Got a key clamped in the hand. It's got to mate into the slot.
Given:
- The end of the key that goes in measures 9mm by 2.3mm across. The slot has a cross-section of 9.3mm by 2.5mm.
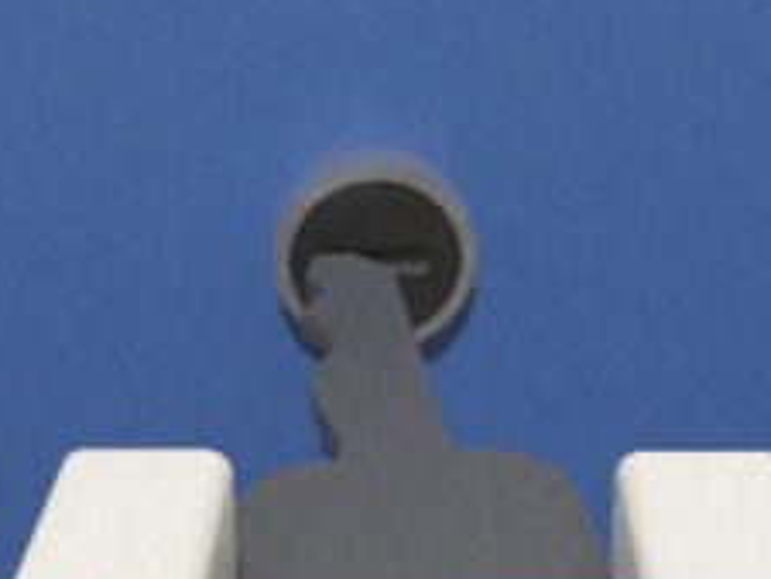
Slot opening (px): (375, 261)
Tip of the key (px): (333, 265)
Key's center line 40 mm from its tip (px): (415, 554)
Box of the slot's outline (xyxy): [321, 246, 429, 276]
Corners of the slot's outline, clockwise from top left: (321, 249), (429, 246), (429, 273), (321, 276)
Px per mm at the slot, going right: 11.6
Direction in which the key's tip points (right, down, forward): [-0.16, -0.53, 0.83]
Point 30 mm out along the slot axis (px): (402, 429)
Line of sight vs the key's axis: 30°
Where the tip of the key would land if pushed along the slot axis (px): (331, 247)
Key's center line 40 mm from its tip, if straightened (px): (361, 514)
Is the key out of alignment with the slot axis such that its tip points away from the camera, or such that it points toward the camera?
Toward
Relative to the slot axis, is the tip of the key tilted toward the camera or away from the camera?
Toward
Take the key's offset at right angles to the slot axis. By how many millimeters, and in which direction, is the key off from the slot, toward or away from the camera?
1.9 mm toward the camera
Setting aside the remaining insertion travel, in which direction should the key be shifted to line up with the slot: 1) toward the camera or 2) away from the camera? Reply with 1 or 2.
2
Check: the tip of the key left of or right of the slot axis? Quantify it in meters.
Left, 0.0036 m
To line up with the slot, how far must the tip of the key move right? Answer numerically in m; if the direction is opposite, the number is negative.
+0.0036
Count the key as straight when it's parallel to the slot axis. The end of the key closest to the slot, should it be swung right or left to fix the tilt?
It should be swung right.
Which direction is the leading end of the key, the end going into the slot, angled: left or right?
left
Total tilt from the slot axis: 7°
